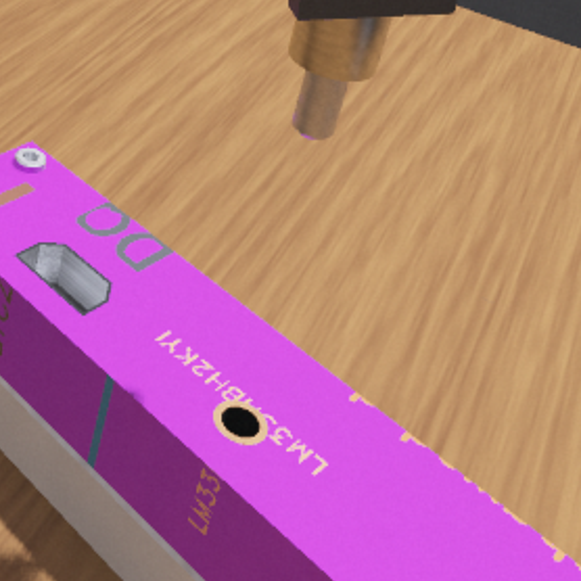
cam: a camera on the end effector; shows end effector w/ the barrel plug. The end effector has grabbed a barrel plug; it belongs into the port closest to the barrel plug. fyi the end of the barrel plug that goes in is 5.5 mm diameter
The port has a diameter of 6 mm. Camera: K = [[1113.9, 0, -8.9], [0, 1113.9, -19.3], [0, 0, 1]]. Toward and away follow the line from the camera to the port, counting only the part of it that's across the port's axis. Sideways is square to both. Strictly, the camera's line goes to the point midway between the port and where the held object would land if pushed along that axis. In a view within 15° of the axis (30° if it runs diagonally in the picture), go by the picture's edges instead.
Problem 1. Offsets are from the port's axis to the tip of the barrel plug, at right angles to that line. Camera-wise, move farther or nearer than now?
Farther
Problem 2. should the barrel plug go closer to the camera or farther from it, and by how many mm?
farther from the camera, 1.3 mm
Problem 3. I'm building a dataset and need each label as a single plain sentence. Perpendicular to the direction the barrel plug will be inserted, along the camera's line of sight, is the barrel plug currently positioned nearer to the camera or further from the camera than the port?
It is positioned nearer to the camera.
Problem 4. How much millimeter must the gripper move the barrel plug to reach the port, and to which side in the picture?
2.4 mm to the right
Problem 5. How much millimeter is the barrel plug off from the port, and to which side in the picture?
2.4 mm to the left
